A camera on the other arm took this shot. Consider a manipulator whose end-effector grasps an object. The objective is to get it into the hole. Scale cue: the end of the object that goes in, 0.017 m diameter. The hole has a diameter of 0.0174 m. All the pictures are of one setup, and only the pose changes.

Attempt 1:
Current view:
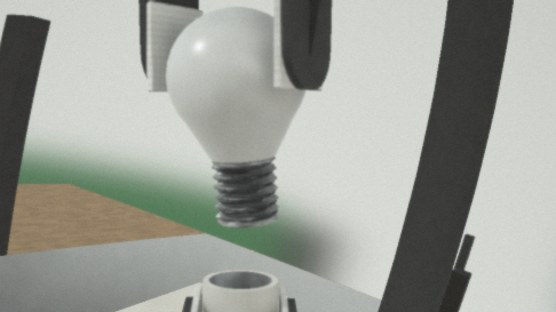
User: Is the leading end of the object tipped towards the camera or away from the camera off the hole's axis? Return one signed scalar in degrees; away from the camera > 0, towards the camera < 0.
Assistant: 5
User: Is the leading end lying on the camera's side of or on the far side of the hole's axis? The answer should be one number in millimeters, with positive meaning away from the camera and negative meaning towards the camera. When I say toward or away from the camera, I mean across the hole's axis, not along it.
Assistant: -1.2
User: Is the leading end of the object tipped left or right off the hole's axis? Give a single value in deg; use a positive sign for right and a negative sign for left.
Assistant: 5
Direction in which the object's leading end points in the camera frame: [0.08, 0.91, 0.41]

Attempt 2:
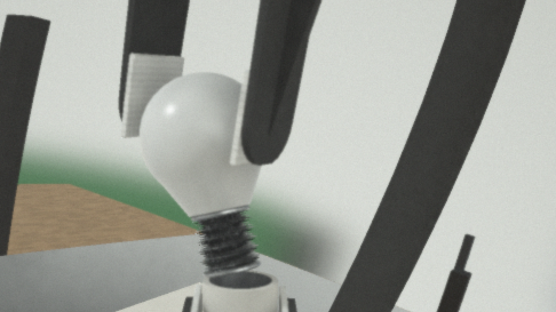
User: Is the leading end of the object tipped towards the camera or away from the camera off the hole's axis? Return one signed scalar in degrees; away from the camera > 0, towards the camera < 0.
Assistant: -9
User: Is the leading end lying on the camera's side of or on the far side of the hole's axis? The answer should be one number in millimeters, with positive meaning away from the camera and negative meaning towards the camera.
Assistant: 1.6
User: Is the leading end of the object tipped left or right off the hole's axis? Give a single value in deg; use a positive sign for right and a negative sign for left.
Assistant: 12
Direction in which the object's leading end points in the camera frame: [0.20, 0.96, 0.18]

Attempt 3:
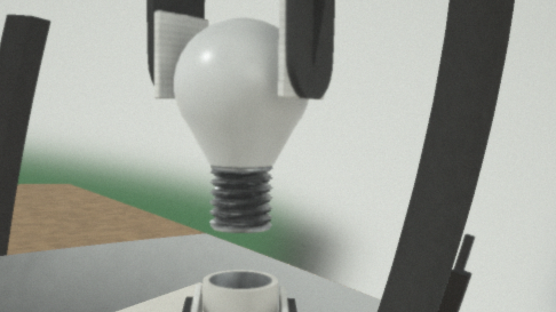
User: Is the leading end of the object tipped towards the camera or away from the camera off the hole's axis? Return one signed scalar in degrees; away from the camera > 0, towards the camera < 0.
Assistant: 0
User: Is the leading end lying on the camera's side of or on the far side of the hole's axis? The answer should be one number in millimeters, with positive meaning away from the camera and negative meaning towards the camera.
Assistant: 0.0
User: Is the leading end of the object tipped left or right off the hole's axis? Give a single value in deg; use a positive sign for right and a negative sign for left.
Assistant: 0
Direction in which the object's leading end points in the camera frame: [-0.01, 0.95, 0.33]

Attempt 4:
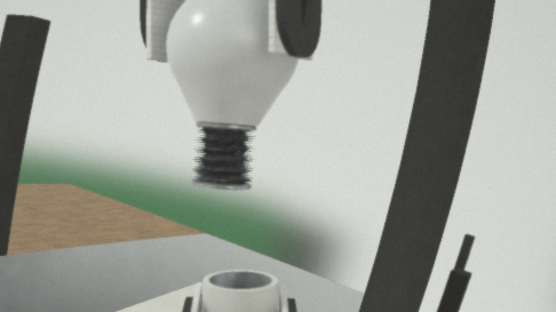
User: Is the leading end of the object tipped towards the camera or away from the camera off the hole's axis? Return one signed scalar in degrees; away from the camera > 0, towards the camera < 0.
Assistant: -2
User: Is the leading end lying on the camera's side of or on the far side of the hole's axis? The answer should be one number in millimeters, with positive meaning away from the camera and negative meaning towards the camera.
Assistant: 3.1
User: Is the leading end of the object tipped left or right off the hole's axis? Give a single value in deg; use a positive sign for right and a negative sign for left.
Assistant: -4
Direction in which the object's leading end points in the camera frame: [-0.09, 0.95, 0.29]

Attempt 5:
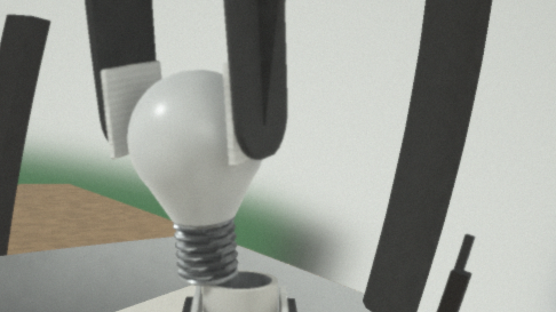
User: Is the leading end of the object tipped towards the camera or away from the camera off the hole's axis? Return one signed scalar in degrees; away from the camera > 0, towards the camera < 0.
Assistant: 7
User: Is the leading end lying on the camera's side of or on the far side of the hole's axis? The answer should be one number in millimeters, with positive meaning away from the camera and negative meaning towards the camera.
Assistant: 0.9
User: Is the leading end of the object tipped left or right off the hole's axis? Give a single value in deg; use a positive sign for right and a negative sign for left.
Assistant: 4
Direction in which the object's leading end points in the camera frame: [0.06, 0.89, 0.45]

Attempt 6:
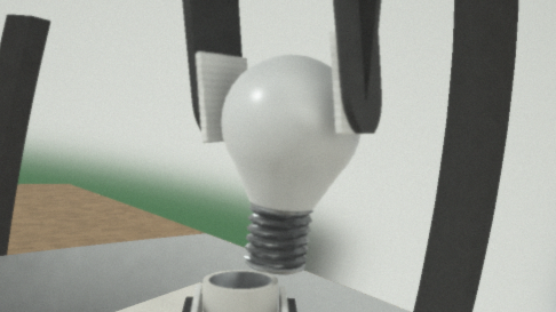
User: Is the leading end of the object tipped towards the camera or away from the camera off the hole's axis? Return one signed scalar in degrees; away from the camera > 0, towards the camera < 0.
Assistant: 3
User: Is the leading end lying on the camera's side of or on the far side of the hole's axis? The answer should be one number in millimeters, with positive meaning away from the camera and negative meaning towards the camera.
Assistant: -2.4
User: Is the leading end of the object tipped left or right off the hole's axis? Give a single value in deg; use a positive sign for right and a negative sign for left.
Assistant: -5
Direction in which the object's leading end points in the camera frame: [-0.10, 0.92, 0.38]
